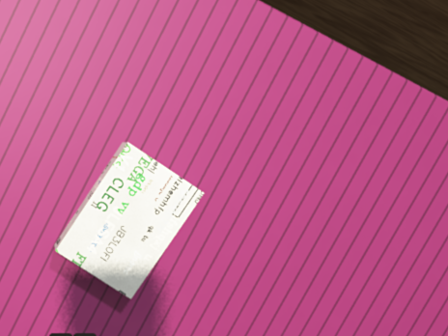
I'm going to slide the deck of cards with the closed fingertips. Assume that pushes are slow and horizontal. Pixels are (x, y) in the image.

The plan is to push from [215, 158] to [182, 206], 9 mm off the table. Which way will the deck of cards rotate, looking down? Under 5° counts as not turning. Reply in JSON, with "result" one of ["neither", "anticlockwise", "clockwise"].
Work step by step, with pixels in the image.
In the image, it goes mostly down.
The center of mass is at [126, 219].
The push's line passes right of the center of mass.
Pushing down, right of the center of mass, turns it clockwise.
Answer: {"result": "clockwise"}
